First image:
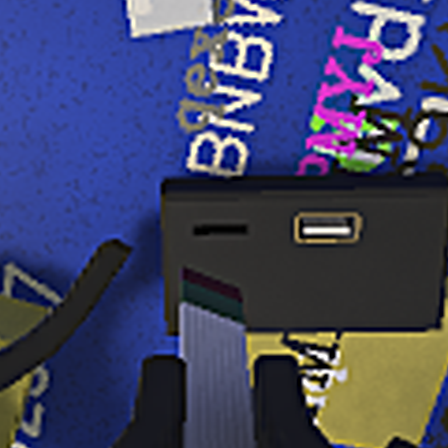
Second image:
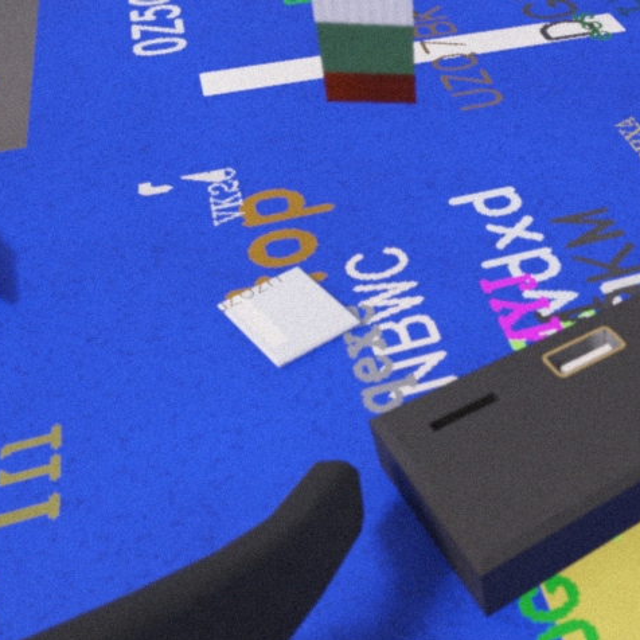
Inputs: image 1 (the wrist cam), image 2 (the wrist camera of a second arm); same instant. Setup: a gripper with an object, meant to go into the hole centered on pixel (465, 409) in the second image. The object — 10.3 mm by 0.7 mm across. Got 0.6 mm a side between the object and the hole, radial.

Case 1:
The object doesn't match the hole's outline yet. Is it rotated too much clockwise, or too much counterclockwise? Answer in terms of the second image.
It's rotated too much clockwise.

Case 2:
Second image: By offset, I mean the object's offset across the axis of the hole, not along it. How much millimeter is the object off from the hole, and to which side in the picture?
6 mm to the left

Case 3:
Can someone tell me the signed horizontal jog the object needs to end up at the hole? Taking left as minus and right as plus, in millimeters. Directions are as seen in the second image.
+6 mm

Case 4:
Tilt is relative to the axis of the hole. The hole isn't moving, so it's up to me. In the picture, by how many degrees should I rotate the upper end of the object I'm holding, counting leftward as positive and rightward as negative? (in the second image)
5°

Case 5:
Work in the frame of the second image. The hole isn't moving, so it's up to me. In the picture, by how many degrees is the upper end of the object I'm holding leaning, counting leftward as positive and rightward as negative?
-5°

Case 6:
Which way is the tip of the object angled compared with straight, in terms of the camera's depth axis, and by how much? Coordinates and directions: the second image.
Away from the camera, 8°

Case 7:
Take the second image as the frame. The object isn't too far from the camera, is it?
Yes, it is.

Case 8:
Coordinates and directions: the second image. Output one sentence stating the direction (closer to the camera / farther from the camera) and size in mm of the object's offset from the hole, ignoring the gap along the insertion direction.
The object is 7 mm farther from the camera.

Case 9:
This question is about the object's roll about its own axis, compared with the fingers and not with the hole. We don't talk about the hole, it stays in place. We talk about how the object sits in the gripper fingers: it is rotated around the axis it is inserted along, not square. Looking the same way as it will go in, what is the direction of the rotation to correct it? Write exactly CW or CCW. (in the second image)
CCW

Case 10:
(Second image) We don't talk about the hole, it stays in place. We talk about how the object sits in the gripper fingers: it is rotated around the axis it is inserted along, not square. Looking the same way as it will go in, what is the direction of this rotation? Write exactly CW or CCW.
CW
